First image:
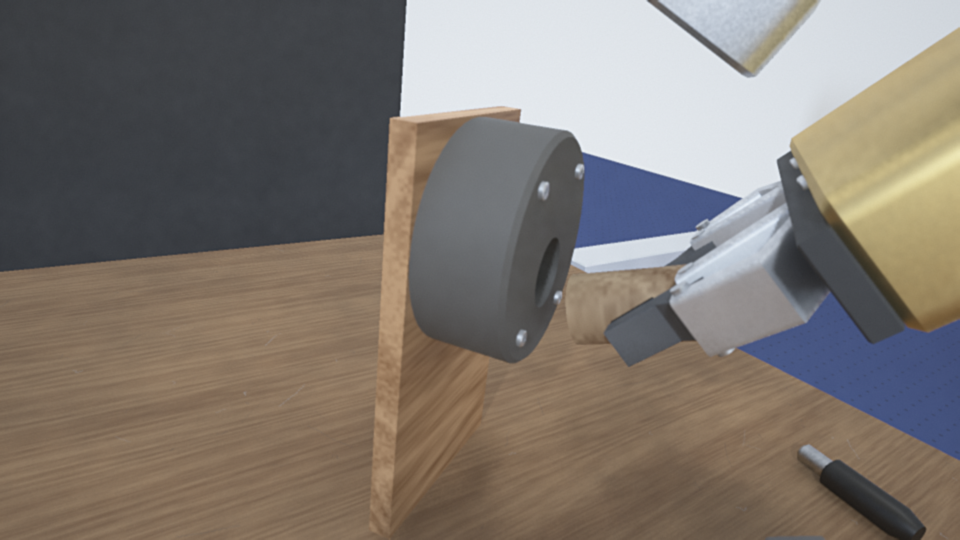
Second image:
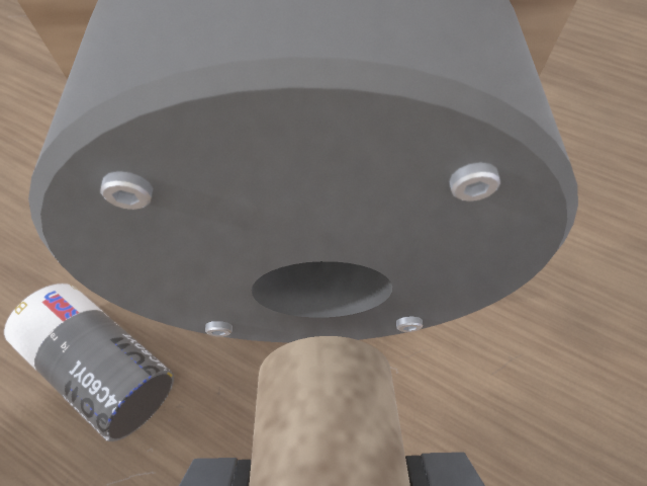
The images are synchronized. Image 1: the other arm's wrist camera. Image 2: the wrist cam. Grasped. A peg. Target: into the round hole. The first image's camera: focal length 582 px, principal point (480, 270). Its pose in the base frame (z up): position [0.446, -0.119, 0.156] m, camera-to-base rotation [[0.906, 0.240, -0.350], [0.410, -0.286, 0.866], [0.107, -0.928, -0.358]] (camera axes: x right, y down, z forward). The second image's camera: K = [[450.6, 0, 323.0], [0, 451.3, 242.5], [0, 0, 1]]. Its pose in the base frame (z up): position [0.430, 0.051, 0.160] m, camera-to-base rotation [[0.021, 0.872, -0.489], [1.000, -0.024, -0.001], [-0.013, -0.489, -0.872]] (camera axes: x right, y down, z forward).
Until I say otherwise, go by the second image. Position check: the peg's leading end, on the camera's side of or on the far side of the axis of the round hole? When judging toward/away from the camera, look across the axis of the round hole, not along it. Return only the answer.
far side
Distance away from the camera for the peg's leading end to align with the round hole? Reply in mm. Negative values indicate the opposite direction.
-9.7
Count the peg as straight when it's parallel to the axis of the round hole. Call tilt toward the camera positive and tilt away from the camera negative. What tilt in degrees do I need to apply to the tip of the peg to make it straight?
+19.4°
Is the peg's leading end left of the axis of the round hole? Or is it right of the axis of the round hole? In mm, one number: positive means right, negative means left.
0.2
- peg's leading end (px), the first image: (576, 309)
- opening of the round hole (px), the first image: (547, 272)
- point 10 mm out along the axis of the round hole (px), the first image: (578, 280)
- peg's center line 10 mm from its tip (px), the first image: (608, 307)
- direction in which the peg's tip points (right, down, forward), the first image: [-0.90, 0.09, 0.43]
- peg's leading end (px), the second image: (324, 376)
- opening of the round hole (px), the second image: (322, 293)
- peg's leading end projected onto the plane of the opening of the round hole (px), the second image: (323, 314)
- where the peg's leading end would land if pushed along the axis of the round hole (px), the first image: (543, 300)
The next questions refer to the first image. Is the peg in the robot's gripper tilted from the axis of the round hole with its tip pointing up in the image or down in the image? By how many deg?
18.3 degrees down
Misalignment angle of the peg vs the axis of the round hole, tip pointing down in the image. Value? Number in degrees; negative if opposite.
18.3
